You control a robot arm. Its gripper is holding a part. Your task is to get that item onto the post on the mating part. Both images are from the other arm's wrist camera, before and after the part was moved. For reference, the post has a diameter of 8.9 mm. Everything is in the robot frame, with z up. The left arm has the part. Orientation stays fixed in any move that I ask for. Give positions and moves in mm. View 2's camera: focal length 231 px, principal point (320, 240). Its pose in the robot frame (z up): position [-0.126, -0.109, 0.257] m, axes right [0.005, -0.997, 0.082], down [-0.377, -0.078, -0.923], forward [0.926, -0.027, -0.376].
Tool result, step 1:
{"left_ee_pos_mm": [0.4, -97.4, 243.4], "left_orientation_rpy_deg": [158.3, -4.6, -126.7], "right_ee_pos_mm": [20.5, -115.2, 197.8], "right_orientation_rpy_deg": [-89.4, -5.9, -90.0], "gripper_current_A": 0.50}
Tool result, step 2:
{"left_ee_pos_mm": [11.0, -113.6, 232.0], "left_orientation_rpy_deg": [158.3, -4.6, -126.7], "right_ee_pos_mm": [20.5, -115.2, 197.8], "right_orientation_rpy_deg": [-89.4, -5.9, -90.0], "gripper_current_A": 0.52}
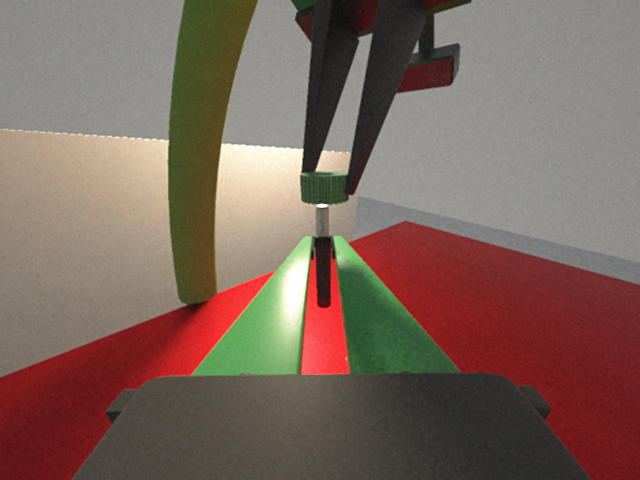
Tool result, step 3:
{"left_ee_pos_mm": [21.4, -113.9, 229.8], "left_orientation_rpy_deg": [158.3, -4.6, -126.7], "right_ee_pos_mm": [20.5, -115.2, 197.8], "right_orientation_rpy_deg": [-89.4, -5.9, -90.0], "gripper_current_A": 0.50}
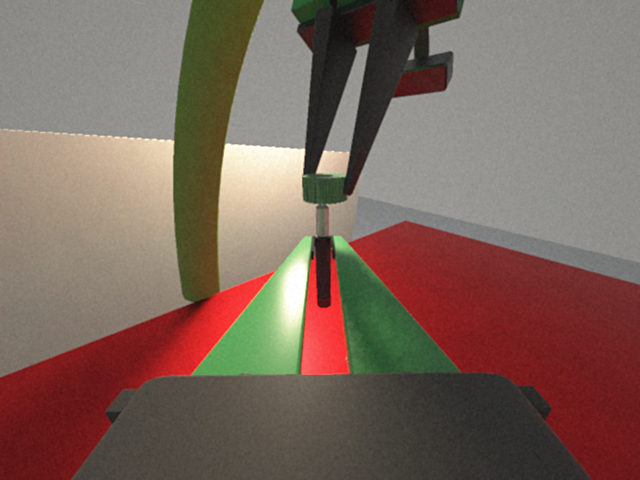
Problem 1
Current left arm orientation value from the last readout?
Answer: [158.3, -4.6, -126.7]
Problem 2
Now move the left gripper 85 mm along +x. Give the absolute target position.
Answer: [106.4, -113.9, 229.8]
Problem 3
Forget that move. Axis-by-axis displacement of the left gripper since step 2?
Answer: [10.4, -0.3, -2.2]
